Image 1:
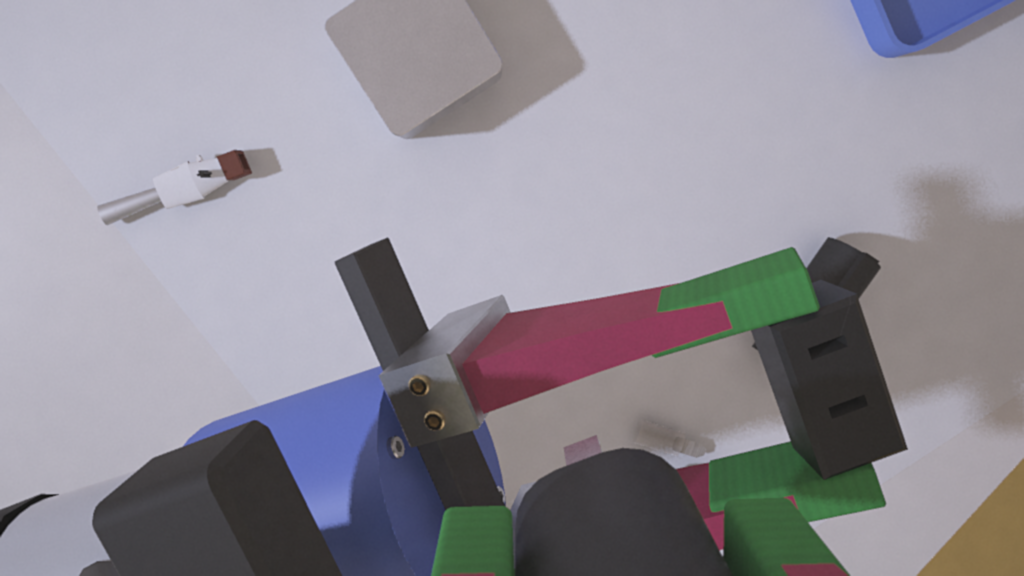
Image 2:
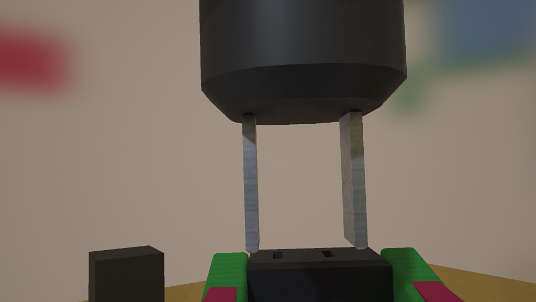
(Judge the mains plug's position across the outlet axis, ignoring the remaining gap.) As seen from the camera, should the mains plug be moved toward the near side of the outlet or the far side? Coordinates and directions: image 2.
far

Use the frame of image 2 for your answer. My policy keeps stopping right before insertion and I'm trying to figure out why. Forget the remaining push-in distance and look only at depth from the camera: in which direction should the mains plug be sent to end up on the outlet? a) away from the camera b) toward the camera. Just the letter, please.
a
